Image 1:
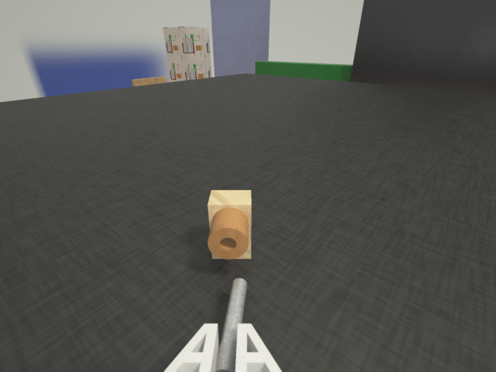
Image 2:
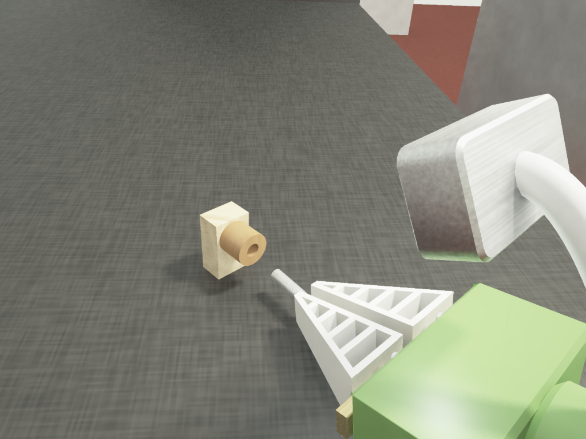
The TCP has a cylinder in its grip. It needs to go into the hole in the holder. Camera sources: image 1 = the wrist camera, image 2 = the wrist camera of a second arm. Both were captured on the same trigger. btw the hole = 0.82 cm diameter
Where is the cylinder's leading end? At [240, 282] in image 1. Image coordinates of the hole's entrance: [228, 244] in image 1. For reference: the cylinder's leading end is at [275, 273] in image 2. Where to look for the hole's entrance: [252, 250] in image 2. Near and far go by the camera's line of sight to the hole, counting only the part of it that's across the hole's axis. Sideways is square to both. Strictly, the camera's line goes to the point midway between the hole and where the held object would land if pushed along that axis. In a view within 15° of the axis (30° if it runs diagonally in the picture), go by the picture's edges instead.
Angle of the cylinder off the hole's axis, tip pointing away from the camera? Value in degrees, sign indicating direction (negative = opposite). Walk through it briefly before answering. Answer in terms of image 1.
If it were straight, the cylinder would be seen about 49° from end-on
It's seen about 48° from end-on
Its tail end leans 49 - 48 = 1° closer to the camera, so its tip points farther from the camera
=> 1
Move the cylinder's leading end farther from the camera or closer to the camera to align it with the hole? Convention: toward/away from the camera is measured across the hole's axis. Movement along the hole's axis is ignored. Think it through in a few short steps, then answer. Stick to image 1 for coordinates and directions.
Image 1: tip at [240, 282], hole at [228, 244]
Image 2: tip at [275, 273], hole at [252, 250]
Let g be the gap along the axis, d the offset away from image 1's camera, and s the offset to the right in image 1
s ≈ 7.0 mm
In image 1 it looks 17.0 mm out along the axis: 0.66 g + 0.75 d - 0.03 s = 17.0
In image 2 it looks 3.4 mm across the axis (down is positive): 0.7 d - 0.72 s = 3.4
Solving: g = 12.4 mm, d = 12.1 mm
=> closer
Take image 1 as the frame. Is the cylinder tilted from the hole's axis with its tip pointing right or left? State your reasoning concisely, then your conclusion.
Tip at [240, 282]
30 mm back along its center line: [229, 345]
If it were straight, that would be at [237, 347]
The difference has a component of 8.7 px left
At about 2.7 px/mm, that's 8.7 / 2.7 = 3.2 mm
Its tail end leans asin(3.2 / 30) = 6° that way, so its tip points right
=> right
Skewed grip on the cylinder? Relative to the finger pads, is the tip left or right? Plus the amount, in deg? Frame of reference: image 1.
right, 6 deg
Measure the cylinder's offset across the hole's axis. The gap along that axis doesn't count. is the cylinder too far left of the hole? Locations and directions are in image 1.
no
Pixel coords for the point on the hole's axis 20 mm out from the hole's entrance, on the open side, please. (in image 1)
[224, 276]
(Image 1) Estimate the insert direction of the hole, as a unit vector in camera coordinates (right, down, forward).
[0.00, -0.48, 0.88]
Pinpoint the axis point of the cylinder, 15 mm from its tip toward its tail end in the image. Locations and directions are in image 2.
[291, 287]
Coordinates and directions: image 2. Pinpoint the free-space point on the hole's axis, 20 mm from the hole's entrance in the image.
[277, 267]
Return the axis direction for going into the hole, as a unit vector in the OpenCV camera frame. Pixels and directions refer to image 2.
[-0.69, -0.43, 0.58]
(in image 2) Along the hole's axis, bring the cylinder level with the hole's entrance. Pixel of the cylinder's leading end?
[260, 263]
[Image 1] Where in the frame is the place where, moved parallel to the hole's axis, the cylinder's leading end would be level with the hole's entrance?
[240, 263]
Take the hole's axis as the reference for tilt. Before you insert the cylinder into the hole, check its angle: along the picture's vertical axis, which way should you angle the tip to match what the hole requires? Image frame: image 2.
Down
